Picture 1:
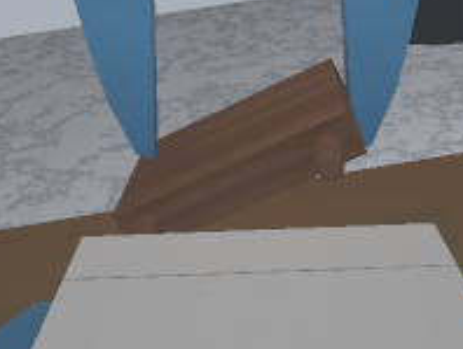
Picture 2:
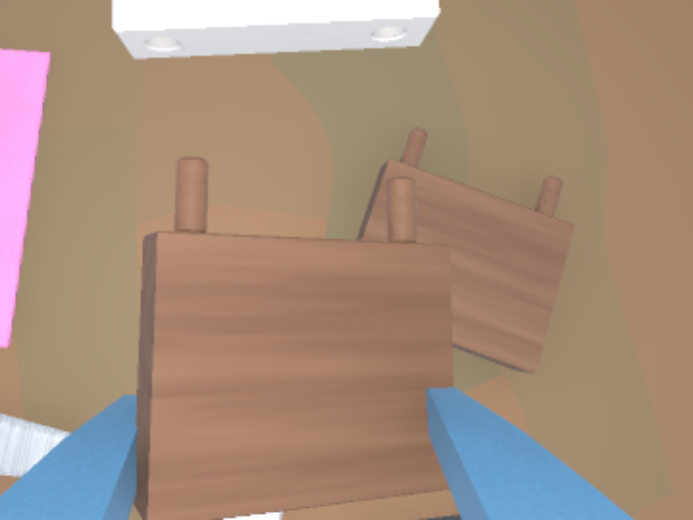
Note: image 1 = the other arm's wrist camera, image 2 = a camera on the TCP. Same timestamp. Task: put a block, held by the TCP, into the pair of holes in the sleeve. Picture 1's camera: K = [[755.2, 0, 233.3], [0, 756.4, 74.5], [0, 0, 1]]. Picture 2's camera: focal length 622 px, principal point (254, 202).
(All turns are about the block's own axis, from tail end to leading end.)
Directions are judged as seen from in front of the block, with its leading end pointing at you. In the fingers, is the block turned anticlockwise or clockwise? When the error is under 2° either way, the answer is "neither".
anticlockwise
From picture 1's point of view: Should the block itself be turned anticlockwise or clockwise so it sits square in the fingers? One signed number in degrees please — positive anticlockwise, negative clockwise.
-24.5
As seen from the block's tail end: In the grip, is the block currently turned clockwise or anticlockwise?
clockwise
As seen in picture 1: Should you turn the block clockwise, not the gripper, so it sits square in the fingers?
yes
